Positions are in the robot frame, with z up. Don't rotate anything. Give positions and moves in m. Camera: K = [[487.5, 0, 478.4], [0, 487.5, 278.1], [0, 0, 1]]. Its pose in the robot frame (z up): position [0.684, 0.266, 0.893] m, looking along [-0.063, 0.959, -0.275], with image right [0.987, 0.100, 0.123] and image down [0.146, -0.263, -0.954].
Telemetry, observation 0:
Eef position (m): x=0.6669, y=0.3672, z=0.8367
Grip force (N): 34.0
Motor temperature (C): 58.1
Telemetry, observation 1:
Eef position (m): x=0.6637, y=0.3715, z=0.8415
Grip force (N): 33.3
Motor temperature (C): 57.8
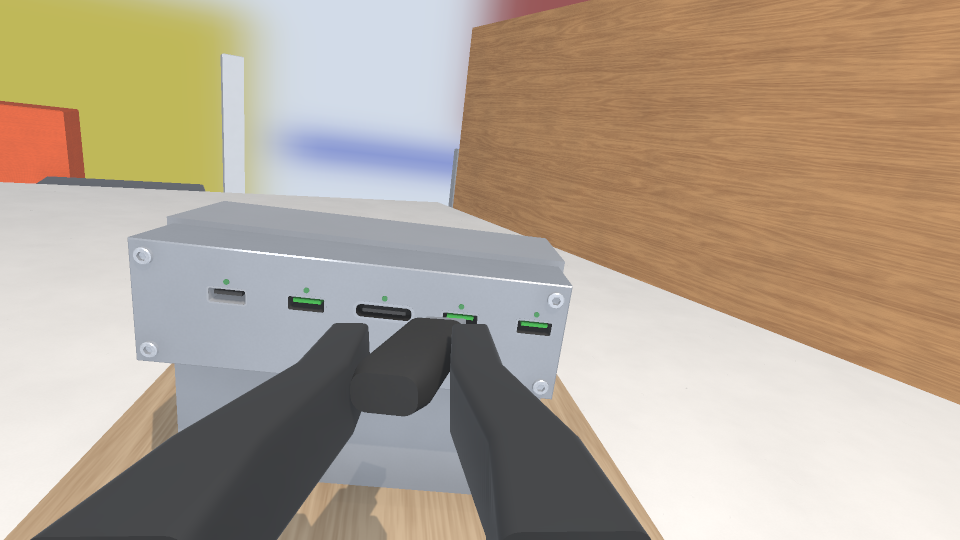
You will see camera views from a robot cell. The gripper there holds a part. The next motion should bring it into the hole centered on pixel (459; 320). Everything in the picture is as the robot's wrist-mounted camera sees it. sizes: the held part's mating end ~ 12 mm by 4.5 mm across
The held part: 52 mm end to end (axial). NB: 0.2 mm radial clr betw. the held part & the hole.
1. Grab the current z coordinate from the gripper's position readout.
0.8415 m

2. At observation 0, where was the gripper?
x=0.6669, y=0.3672, z=0.8367

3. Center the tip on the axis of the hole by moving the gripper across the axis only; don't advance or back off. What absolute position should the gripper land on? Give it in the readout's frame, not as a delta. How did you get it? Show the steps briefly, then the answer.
Now at x=0.6637, y=0.3715, z=0.8415
Move by x=0.0049, y=0.0007, z=-0.0092
x: 0.6637 + 0.0049 = 0.6686
y: 0.3715 + 0.0007 = 0.3722
z: 0.8415 - 0.0092 = 0.8323
=> x=0.6686, y=0.3722, z=0.8323
